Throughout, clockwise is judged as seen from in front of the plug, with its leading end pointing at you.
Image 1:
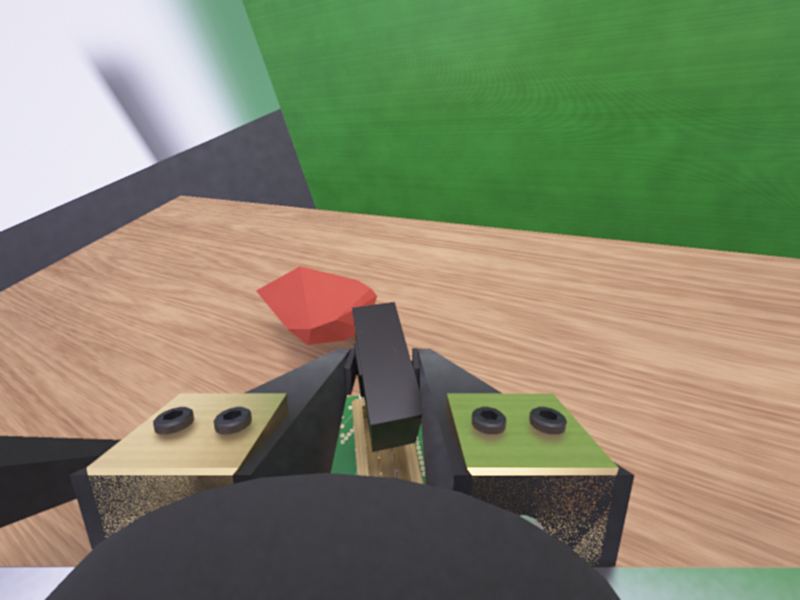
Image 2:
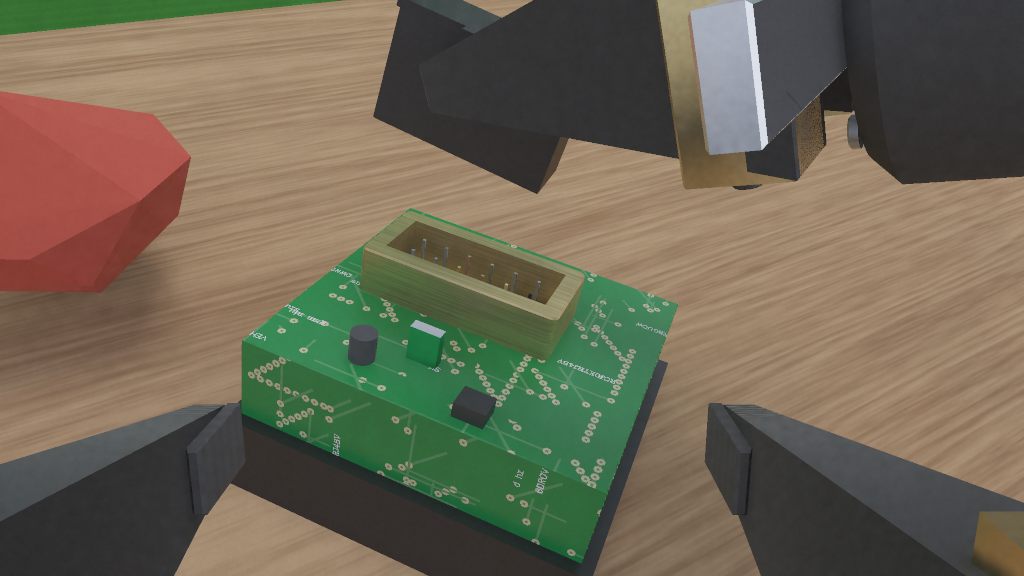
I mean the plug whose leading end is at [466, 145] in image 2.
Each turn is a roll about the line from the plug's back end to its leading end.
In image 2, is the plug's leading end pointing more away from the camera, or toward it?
Away
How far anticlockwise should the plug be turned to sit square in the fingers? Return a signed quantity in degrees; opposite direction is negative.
12.5
